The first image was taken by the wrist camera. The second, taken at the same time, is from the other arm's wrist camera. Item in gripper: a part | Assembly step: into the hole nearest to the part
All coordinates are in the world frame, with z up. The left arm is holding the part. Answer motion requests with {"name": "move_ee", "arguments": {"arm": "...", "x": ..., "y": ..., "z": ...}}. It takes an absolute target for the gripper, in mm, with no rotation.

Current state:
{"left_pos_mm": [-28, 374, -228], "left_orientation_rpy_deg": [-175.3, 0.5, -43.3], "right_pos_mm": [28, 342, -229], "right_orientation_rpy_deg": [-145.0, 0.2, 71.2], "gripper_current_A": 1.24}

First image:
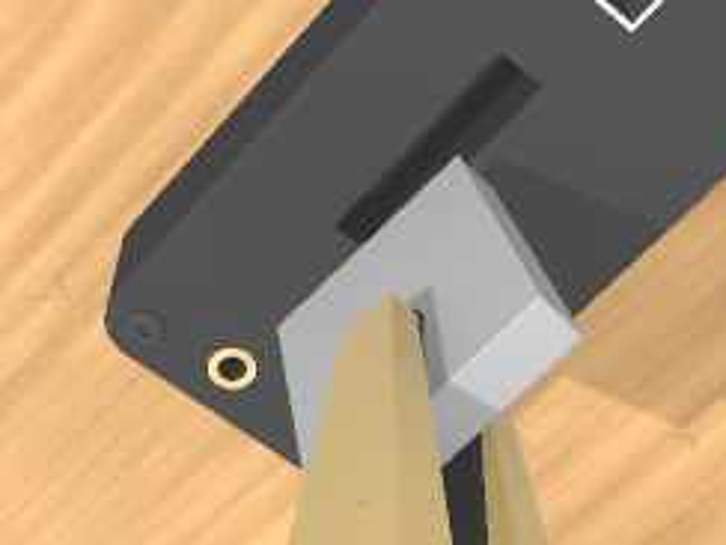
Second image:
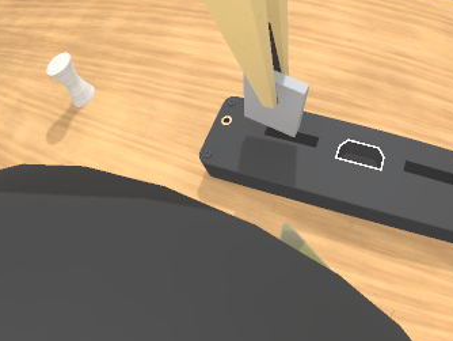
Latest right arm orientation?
[-145.0, 0.2, 71.2]
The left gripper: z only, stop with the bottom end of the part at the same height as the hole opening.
{"name": "move_ee", "arguments": {"arm": "left", "x": -28, "y": 374, "z": -238}}
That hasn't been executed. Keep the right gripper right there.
{"name": "move_ee", "arguments": {"arm": "right", "x": 28, "y": 342, "z": -229}}
